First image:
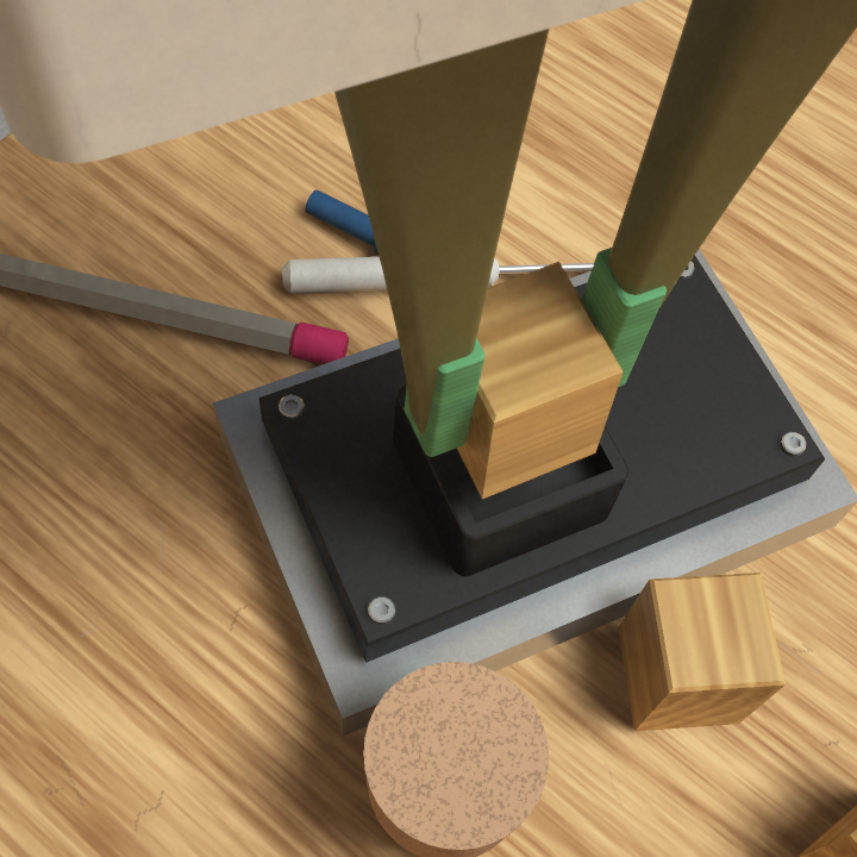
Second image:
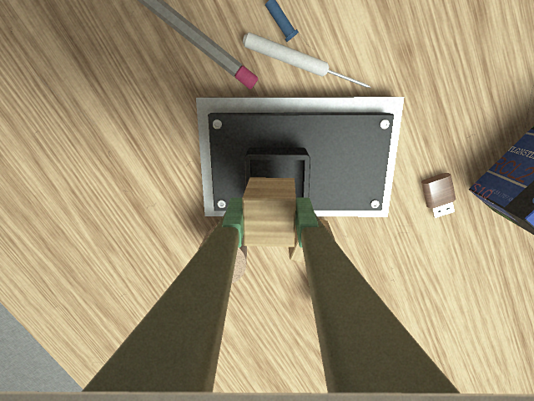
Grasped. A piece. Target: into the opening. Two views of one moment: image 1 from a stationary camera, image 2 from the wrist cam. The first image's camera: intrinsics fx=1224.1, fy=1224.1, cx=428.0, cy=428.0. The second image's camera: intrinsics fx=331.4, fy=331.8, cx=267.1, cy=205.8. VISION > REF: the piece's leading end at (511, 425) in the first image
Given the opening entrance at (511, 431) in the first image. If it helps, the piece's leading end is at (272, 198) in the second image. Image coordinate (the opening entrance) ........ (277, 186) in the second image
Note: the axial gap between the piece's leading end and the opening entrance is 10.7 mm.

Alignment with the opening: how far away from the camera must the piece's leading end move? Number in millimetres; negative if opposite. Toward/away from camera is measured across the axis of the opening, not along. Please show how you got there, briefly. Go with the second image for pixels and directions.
The second image: leading end at (272, 198), opening at (277, 186)
The first image: leading end at (511, 425), opening at (511, 431)
Let g be the gap along the axis, d the offset away from the second image's camera, and s the offset to the right in the second image
s ≈ -3.2 mm
In the second image it looks 6.2 mm out along the axis: 0.3 g + 0.95 d + 0.03 s = 6.2
In the first image it looks 1.1 mm out along the axis: 0.47 g - 0.66 d + 0.59 s = 1.1
Solving: g = 10.9 mm, d = 3.2 mm
Answer: -3.2

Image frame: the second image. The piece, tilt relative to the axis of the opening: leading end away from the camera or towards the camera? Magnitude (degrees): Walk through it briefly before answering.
Leading end at (272, 198)
30 mm back along its center line: (269, 220)
If it were straight, that would be at (272, 220)
The difference has a component of 0.2 px away from the camera
At about 2.04 px/mm, that's 0.2 / 2.04 = 0.1 mm
Its back end leans asin(0.1 / 30) = 0° that way
Answer: 0°

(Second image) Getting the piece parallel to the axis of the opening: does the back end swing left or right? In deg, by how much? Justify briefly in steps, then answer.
Leading end at (272, 198)
30 mm back along its center line: (269, 220)
If it were straight, that would be at (272, 220)
The difference has a component of 3.2 px left
At about 2.22 px/mm, that's 3.2 / 2.22 = 1.4 mm
Its back end leans asin(1.4 / 30) = 3° that way, so its leading end points right
Answer: 3° right
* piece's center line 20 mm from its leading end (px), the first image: (521, 375)
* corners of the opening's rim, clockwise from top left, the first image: (411, 394), (545, 346), (613, 468), (475, 523)
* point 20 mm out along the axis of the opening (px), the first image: (525, 381)
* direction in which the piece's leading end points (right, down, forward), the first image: [-0.02, 0.43, 0.90]
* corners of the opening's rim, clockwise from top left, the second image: (250, 160), (305, 160), (303, 211), (251, 211)
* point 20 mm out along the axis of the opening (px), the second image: (278, 198)
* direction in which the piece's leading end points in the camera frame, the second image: [0.06, -0.36, 0.93]
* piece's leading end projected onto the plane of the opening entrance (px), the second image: (272, 191)
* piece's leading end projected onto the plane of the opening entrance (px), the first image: (505, 450)
